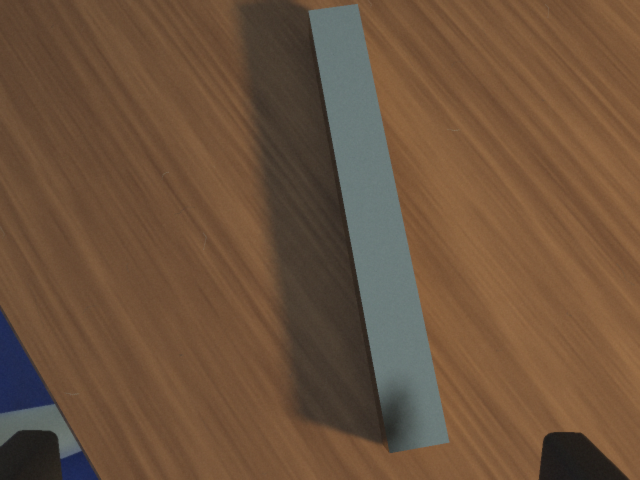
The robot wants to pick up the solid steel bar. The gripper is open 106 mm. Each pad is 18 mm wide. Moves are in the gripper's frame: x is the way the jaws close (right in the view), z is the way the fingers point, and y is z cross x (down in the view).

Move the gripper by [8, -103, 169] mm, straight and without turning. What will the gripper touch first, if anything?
Nothing
